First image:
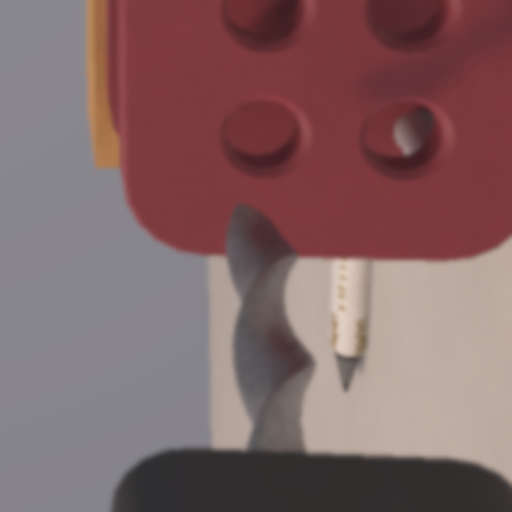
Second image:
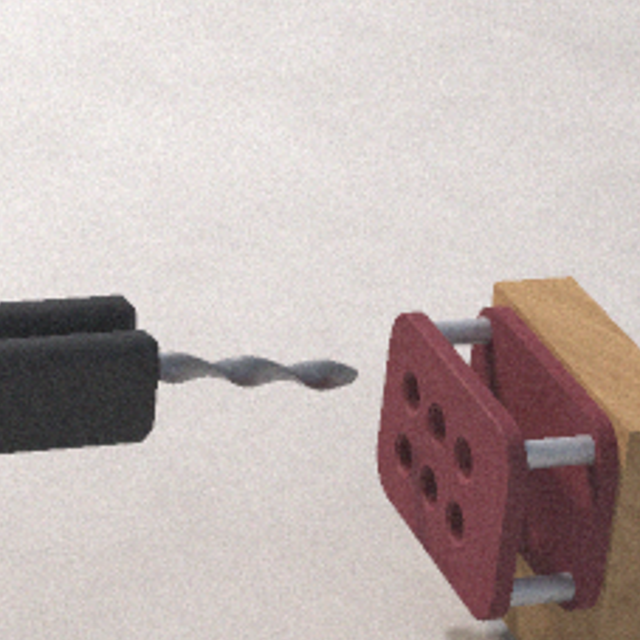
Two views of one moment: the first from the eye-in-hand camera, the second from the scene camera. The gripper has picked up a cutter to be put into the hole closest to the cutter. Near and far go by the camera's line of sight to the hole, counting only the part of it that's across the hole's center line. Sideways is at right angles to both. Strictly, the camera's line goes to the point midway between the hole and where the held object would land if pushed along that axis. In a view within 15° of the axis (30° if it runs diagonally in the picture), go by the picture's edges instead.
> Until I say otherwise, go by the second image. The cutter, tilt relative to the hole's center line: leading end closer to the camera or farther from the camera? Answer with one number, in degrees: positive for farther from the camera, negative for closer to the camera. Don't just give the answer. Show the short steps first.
Leading end at (351, 376)
30 mm back along its center line: (202, 369)
If it were straight, that would be at (198, 388)
The difference has a component of 3.5 px closer to the camera
At about 1.67 px/mm, that's 3.5 / 1.67 = 2.1 mm
Its rear end leans asin(2.1 / 30) = 4° that way, so its leading end points farther from the camera
Answer: 4

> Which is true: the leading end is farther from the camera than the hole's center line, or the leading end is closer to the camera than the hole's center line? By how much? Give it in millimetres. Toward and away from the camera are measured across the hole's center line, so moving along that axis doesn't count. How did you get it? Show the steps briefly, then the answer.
The second image: leading end at (351, 376), hole at (410, 393)
The first image: leading end at (259, 229), hole at (265, 137)
Let g be the gap along the axis, d the offset away from the second image's camera, and s the offset downward in the second image
s ≈ -4.0 mm
In the second image it looks 10.9 mm out along the axis: 0.93 g + 0.37 d = 10.9
In the first image it looks 7.1 mm out along the axis: 0.46 g + 0.88 d - 0.09 s = 7.1
Solving: g = 11.0 mm, d = 1.9 mm
Answer: Farther, 1.9 mm

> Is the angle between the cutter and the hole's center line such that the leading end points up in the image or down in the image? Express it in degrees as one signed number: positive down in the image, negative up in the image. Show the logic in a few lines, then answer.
Leading end at (351, 376)
30 mm back along its center line: (202, 369)
If it were straight, that would be at (198, 388)
The difference has a component of 18.7 px up in the image
At about 5.48 px/mm, that's 18.7 / 5.48 = 3.4 mm
Its rear end leans asin(3.4 / 30) = 7° that way, so its leading end points down in the image
Answer: 7
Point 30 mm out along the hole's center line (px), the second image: (260, 405)
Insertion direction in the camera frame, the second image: [0.92, -0.03, 0.38]
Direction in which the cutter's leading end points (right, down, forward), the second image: [0.90, 0.09, 0.43]
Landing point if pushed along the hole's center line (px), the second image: (405, 372)
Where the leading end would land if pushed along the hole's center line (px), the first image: (237, 170)

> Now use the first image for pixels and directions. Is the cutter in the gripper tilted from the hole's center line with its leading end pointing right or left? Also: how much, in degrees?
Right, 7°

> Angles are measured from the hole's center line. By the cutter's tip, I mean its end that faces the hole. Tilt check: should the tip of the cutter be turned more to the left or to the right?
left
